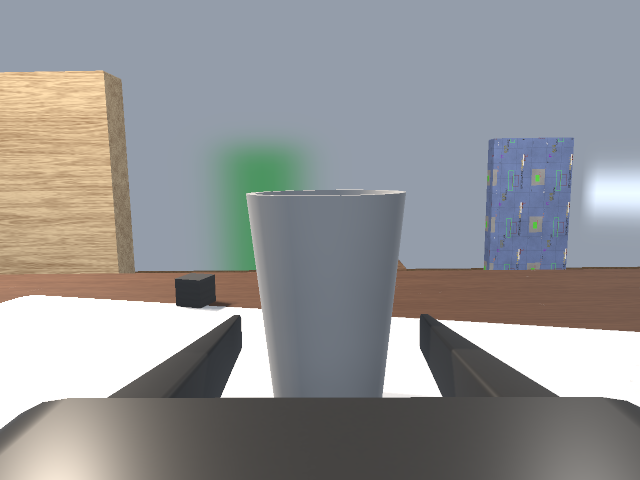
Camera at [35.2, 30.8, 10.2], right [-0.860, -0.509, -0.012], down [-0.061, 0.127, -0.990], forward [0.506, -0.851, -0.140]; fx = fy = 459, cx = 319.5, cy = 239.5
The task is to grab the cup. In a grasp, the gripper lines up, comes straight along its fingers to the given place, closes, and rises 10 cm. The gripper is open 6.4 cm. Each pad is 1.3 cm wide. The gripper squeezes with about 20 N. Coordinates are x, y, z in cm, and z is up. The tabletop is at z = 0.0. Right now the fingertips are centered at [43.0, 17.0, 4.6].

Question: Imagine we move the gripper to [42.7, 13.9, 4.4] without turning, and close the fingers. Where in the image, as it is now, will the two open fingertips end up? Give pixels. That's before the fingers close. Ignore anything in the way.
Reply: [296, 314] and [450, 313]

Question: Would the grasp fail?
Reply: Yes.

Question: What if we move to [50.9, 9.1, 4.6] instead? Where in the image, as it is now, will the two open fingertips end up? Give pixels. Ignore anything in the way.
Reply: [224, 270] and [332, 269]

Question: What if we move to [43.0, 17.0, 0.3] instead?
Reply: [245, 442] and [417, 442]

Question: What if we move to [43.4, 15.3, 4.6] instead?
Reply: [261, 316] and [423, 315]

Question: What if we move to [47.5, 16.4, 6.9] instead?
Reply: [164, 256] and [318, 255]

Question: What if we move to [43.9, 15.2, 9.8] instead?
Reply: [248, 184] and [413, 182]

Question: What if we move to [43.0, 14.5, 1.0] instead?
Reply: [284, 395] and [437, 395]

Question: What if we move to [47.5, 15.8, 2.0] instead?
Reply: [181, 363] and [327, 362]

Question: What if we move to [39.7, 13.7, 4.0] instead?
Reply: [362, 334] and [529, 333]
